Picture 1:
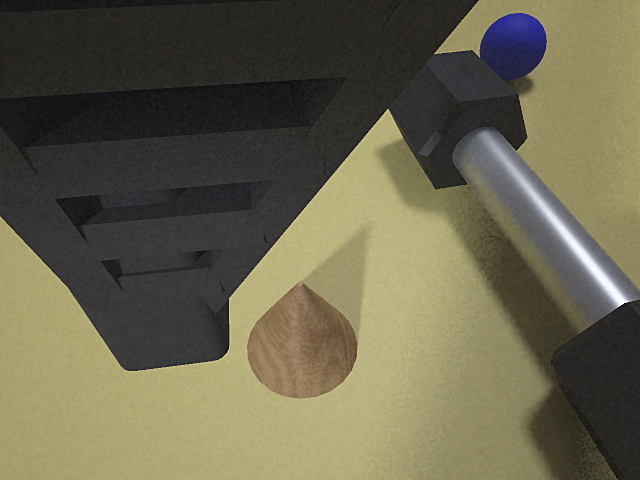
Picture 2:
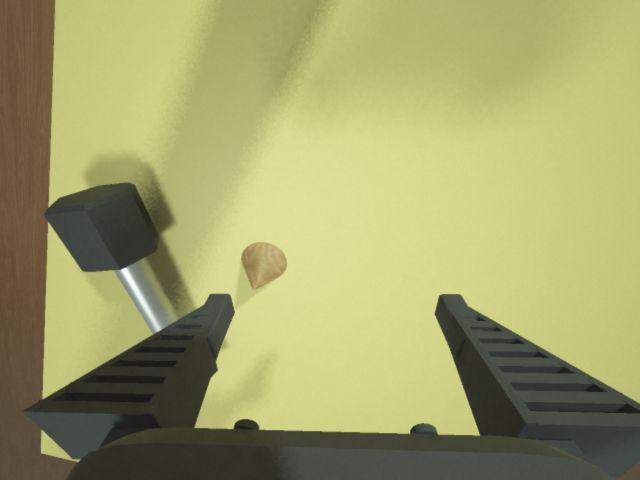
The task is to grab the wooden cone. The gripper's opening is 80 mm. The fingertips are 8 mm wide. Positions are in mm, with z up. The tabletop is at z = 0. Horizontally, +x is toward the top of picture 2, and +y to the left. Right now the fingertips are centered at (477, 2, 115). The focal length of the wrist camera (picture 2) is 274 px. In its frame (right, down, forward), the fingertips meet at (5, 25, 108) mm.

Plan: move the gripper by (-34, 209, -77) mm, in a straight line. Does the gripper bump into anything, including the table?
Yes

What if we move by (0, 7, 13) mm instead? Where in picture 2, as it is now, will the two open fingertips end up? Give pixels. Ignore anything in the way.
(202, 327) and (426, 329)

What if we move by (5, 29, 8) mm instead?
(147, 307) and (363, 308)
